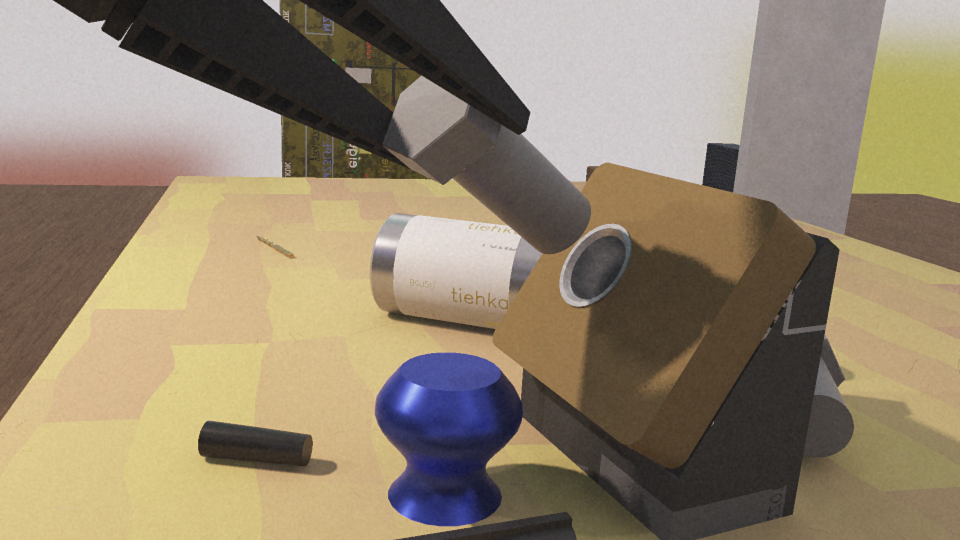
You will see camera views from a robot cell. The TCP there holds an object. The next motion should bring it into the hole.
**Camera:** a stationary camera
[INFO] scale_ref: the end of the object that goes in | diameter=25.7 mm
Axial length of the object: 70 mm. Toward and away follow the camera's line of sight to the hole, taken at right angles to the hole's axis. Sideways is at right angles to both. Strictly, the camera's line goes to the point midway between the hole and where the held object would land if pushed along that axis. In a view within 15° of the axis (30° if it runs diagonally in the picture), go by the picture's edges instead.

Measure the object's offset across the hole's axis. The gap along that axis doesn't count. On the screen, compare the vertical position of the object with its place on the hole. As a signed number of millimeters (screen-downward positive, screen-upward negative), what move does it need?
+5 mm

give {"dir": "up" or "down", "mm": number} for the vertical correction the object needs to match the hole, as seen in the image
{"dir": "down", "mm": 5}

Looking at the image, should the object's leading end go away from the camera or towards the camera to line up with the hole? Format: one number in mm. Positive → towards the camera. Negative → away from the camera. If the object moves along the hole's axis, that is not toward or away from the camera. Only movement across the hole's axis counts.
5

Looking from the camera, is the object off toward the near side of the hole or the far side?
Far side

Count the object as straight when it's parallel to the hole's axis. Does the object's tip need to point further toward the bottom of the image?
No

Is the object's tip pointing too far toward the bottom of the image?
Yes

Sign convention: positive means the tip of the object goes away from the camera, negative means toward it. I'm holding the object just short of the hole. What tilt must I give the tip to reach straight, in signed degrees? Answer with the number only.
-8.4

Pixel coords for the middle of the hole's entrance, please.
(593,264)

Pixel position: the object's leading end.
(560,223)

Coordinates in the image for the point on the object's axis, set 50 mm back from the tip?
(472,142)

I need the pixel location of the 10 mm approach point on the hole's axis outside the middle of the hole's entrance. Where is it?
(575,251)

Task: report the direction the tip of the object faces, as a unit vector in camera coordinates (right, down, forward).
[0.63, 0.47, 0.62]

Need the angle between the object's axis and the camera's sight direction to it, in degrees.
49.3°

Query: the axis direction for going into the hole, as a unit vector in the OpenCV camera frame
[0.74, 0.46, 0.49]

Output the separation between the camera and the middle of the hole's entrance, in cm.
29.0 cm

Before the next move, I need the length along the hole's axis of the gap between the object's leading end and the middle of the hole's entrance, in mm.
19 mm

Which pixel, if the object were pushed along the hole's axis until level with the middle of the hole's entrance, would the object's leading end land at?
(595,248)

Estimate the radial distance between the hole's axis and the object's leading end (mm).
7 mm
